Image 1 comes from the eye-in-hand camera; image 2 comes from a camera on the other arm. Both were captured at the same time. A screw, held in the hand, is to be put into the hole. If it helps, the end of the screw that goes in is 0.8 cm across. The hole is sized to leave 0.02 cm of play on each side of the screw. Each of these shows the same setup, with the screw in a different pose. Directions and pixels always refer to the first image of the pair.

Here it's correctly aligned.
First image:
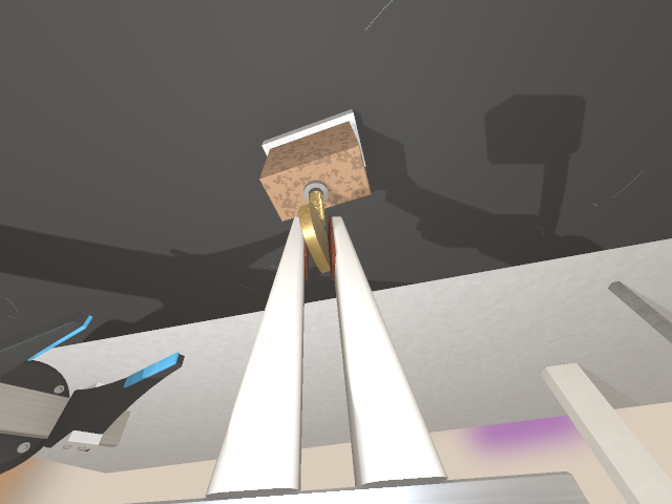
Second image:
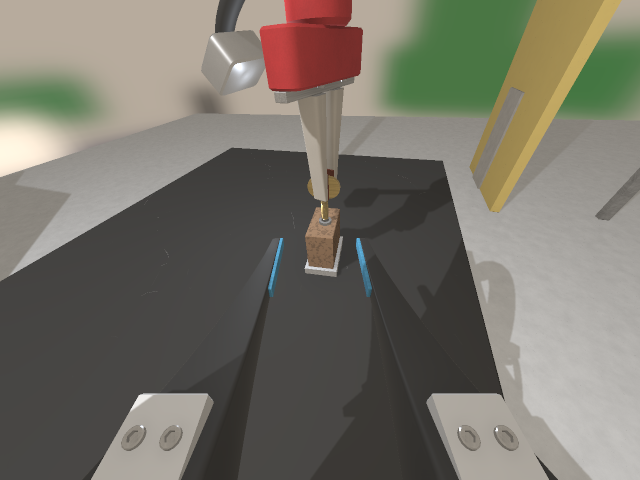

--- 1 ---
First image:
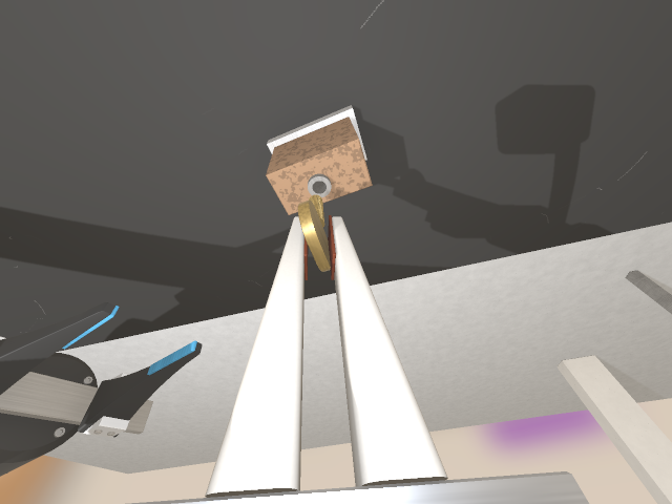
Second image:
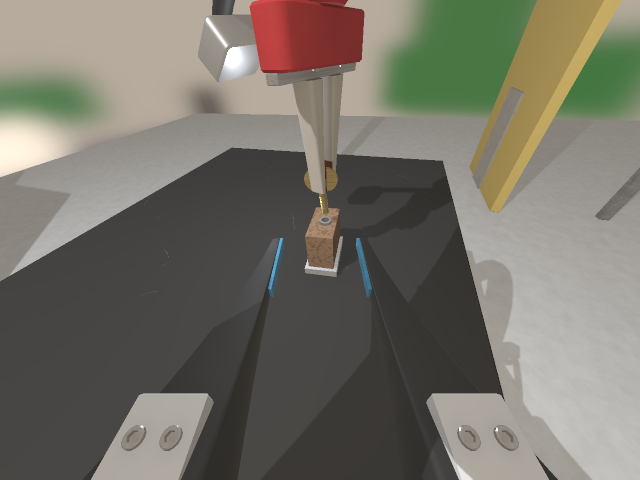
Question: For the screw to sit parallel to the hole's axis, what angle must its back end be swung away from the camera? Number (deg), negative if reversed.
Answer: 5.6
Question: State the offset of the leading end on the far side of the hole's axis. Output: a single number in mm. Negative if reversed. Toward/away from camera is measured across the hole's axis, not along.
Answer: 2.1
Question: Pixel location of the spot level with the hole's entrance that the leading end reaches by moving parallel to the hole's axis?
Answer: [315, 190]
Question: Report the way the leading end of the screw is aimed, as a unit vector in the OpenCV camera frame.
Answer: [-0.06, -0.56, 0.83]

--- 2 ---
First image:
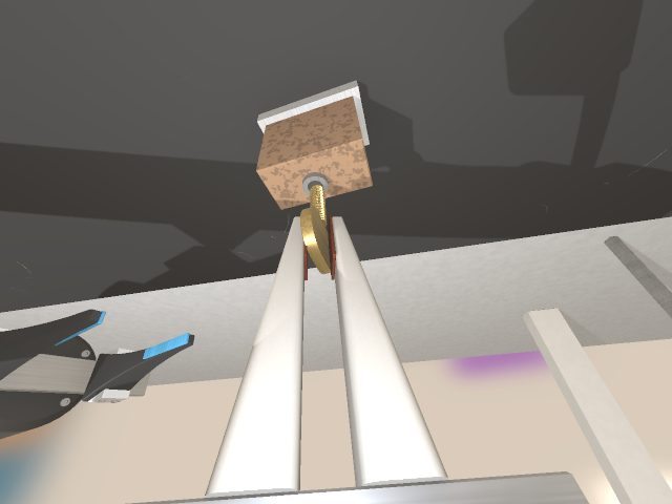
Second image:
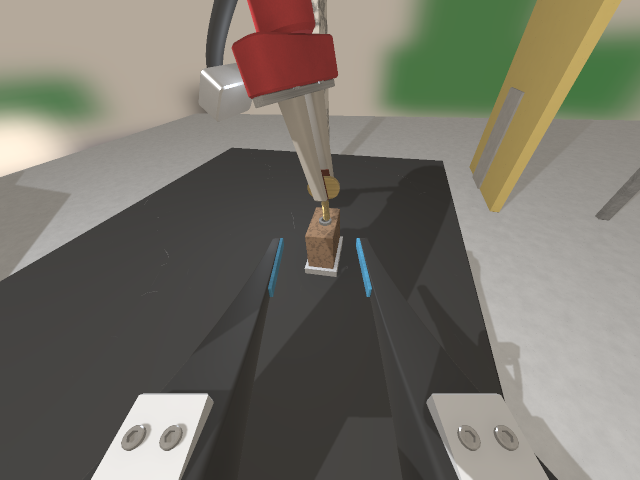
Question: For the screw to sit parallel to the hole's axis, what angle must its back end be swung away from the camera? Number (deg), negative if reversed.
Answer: 3.8
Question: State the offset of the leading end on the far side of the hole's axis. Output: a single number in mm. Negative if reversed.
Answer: 1.5
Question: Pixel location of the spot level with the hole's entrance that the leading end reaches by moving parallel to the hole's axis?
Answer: [317, 189]
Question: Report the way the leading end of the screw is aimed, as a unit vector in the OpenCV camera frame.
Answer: [-0.05, -0.75, 0.66]

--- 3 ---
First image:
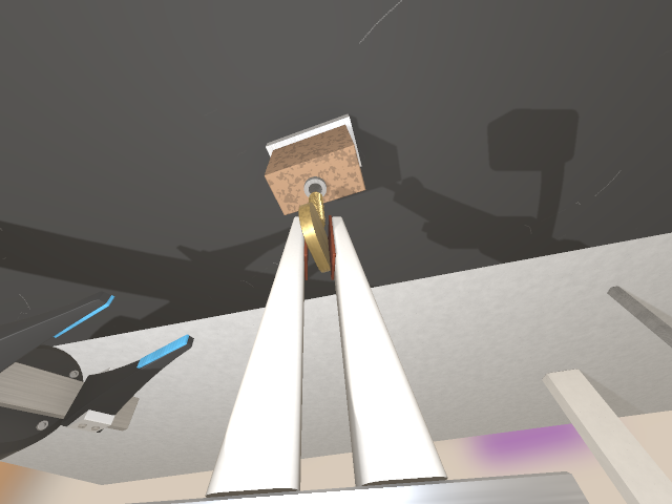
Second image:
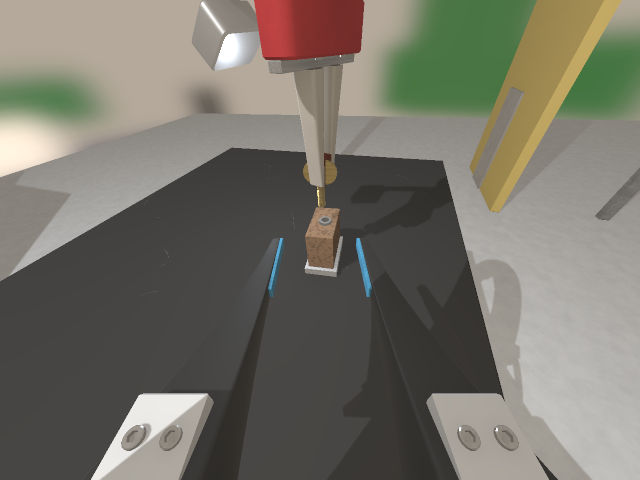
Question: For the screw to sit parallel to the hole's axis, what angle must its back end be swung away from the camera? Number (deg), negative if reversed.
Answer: 0.0
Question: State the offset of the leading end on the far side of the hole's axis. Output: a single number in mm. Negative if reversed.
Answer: -3.5
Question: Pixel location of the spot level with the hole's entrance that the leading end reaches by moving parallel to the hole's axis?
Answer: [315, 184]
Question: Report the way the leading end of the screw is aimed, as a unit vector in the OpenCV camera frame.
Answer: [-0.06, -0.62, 0.78]

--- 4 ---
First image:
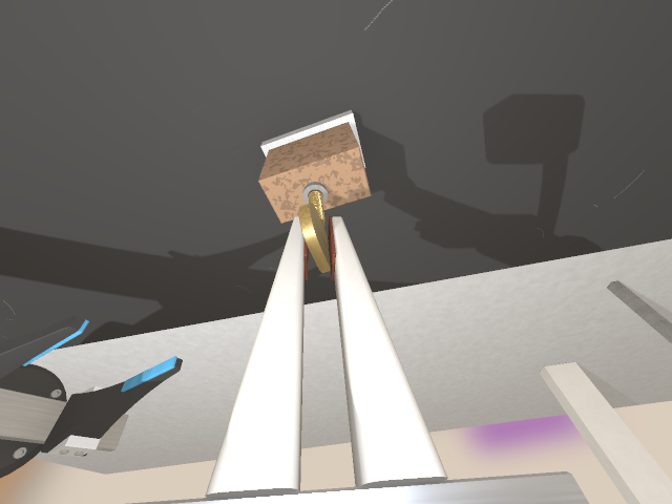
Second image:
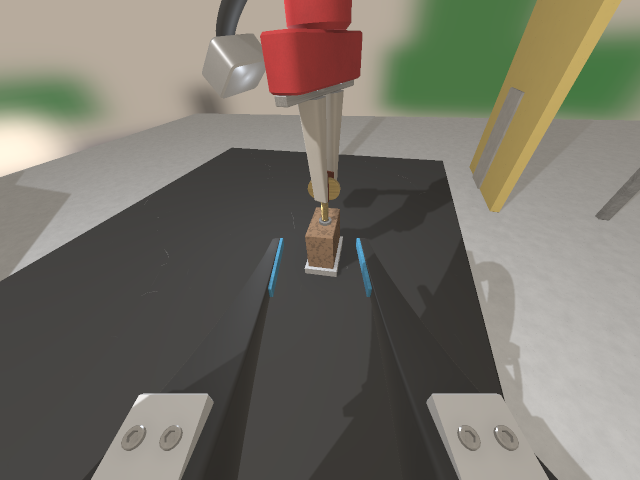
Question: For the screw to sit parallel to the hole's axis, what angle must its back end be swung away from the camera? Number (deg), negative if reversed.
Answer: 0.0
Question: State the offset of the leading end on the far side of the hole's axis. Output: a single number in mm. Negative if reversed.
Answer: 0.0
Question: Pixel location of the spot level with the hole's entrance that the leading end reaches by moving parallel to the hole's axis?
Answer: [315, 196]
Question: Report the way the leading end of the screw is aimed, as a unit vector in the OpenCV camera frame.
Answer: [-0.07, -0.64, 0.77]

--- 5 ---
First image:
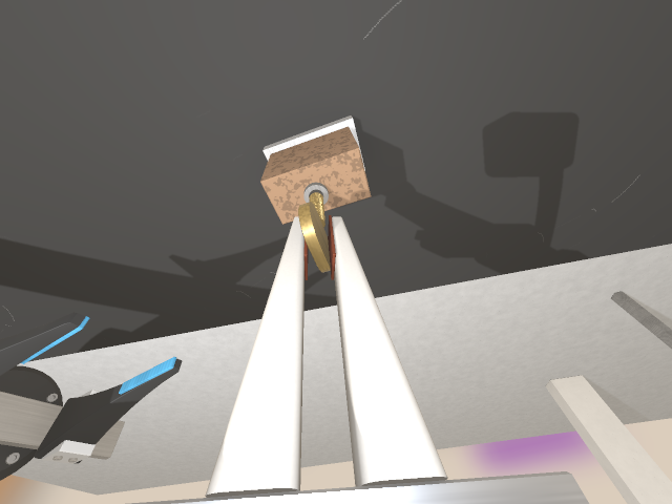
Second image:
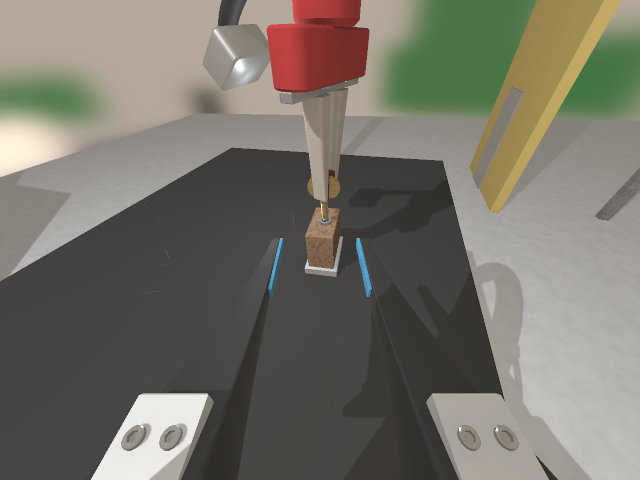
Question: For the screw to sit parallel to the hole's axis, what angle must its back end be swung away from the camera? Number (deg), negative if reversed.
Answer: 0.0
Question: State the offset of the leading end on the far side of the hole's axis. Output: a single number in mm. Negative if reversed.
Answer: 0.0
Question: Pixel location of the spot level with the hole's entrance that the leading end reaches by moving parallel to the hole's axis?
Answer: [316, 196]
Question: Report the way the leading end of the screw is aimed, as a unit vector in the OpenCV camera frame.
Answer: [-0.05, -0.61, 0.79]
